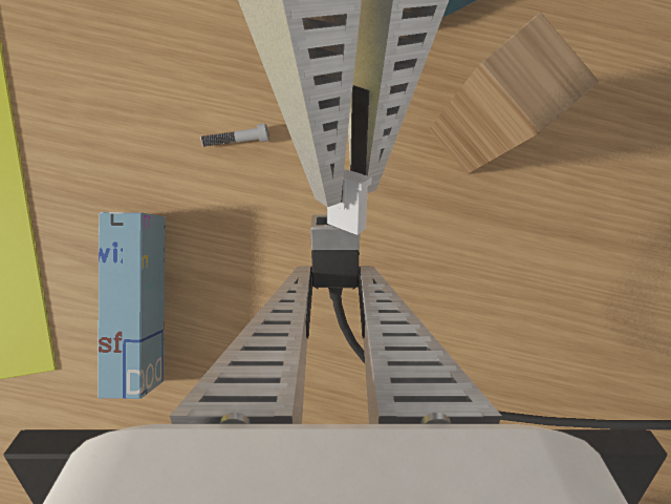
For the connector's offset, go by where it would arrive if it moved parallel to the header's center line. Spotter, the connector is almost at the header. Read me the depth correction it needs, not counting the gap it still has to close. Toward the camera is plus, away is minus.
-3 mm
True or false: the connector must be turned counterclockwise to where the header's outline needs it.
True
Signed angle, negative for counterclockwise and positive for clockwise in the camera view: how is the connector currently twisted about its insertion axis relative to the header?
36°
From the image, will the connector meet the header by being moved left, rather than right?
Yes
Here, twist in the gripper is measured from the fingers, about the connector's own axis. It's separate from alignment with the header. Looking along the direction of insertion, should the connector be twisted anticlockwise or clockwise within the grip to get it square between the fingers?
clockwise
